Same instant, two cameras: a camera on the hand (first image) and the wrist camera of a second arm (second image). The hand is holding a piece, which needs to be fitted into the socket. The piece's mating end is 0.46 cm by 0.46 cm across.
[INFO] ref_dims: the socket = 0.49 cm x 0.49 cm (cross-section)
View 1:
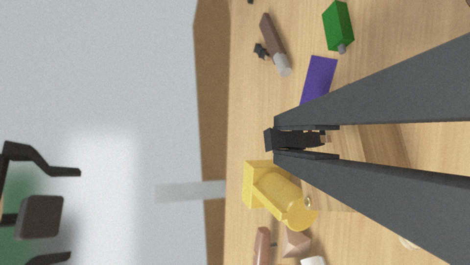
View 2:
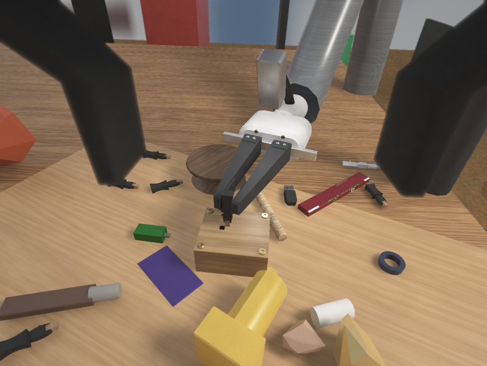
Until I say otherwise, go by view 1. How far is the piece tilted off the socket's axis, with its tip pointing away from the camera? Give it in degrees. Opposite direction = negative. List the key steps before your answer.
If it were straight, the piece would be seen about 49° from end-on
It's seen about 49° from end-on
Its tail end leans 49 - 49 = 0°
Answer: 0
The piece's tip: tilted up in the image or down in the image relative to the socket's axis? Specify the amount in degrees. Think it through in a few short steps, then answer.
Tip at (328, 139)
30 mm back along its center line: (284, 139)
If it were straight, that would be at (284, 139)
The difference has a component of 0.0 px down in the image
At about 1.8 px/mm, that's 0.0 / 1.8 = 0.0 mm
Its tail end leans asin(0.0 / 30) = 0° that way
Answer: 0°
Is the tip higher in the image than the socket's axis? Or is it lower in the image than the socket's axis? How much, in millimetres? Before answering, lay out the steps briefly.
Tip at (328, 139), socket at (322, 133)
Gap along the axis ≈ 0.2 mm
Pushed straight in, it lands at (328, 139)
Its miss has a component of 6.1 px down in the image
Scale that way ≈ 1.64 px/mm
Offset = 6.1 / 1.64 = 3.7 mm
Answer: 3.7 mm lower
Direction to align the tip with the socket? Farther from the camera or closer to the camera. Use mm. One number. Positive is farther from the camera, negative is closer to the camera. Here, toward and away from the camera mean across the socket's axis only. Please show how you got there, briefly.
View 1: tip at (328, 139), socket at (322, 133)
View 2: tip at (227, 224), socket at (222, 227)
Let g be the gap along the axis, d the offset away from view 1's camera, and s the offset downward in view 1
s ≈ 3.7 mm
In view 1 it looks -3.4 mm out along the axis: 0.77 g + 0.64 d - 0.01 s = -3.4
In view 2 it looks 2.5 mm out along the axis: 0.69 g - 0.65 d - 0.31 s = 2.5
Solving: g = 0.2 mm, d = -5.4 mm
Answer: +5.4
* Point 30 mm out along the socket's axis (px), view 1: (279, 133)
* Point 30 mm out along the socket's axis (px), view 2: (221, 204)
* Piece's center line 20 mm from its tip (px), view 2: (227, 209)
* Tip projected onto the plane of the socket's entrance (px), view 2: (227, 225)
